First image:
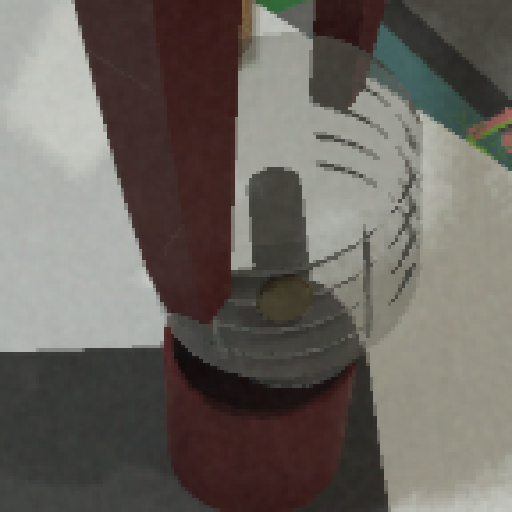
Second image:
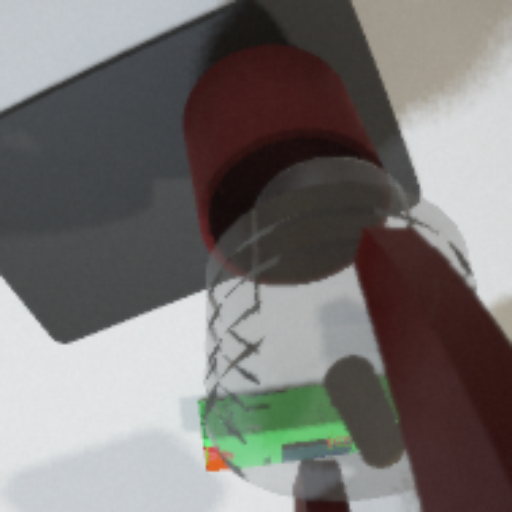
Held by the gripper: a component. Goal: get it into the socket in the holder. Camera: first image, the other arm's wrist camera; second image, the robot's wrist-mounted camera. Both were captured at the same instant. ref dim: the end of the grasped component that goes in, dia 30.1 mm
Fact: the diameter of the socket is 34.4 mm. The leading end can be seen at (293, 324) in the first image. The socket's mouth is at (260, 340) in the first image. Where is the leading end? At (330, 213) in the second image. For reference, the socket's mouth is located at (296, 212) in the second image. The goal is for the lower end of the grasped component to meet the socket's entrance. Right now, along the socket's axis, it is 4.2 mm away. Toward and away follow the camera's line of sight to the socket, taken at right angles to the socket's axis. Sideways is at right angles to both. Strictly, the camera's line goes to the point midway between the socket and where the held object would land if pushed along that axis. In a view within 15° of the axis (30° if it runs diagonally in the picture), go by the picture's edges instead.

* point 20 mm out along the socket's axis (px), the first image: (265, 266)
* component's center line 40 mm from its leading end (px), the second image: (350, 389)
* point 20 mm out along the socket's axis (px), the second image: (317, 280)
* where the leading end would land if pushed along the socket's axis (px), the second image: (325, 200)
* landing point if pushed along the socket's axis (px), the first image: (291, 339)
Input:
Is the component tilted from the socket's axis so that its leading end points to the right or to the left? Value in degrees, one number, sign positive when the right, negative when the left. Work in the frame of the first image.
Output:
8
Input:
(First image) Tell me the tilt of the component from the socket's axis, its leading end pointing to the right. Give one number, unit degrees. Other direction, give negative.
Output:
8
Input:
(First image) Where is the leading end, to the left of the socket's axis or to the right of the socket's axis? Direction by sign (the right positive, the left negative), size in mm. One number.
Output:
6
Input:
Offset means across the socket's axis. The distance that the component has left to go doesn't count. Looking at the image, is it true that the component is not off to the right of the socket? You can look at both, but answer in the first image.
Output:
No
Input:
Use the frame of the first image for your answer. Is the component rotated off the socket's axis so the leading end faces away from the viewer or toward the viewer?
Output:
away
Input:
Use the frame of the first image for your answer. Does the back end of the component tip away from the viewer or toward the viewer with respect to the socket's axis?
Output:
toward
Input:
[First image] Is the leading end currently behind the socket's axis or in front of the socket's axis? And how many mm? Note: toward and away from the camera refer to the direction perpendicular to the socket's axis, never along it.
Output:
behind, 1 mm
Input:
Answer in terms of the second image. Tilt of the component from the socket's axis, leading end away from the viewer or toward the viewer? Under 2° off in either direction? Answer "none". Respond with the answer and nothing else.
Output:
toward
